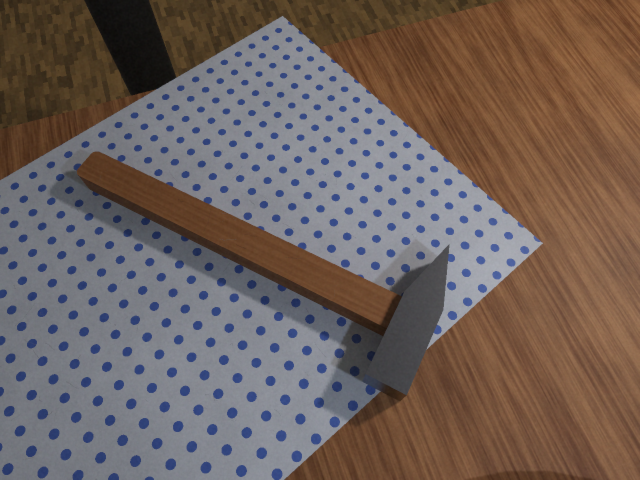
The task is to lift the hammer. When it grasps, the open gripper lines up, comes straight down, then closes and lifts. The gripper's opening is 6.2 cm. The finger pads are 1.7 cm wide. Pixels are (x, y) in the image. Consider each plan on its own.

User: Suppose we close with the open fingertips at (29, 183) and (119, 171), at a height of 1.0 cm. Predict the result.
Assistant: A finger hits the hammer on the way in.

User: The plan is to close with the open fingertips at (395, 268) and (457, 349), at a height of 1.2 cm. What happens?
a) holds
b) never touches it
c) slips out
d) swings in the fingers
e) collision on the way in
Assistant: a

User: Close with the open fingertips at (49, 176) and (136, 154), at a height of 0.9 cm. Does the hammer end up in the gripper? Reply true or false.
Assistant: false

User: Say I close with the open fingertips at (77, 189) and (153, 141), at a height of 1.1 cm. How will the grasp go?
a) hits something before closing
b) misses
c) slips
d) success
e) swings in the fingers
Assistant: e

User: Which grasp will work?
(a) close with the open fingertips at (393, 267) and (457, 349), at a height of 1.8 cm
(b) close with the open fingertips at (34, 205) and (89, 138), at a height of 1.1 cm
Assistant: (a)
